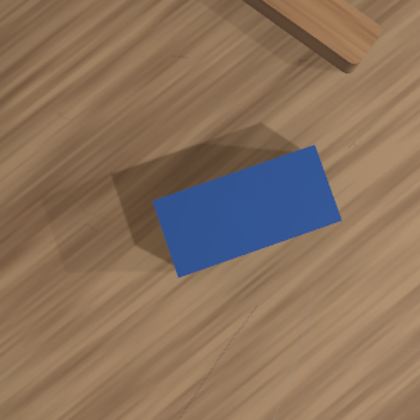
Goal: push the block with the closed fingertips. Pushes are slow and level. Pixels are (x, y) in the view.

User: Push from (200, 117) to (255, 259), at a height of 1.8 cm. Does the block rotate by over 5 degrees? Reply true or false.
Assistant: true
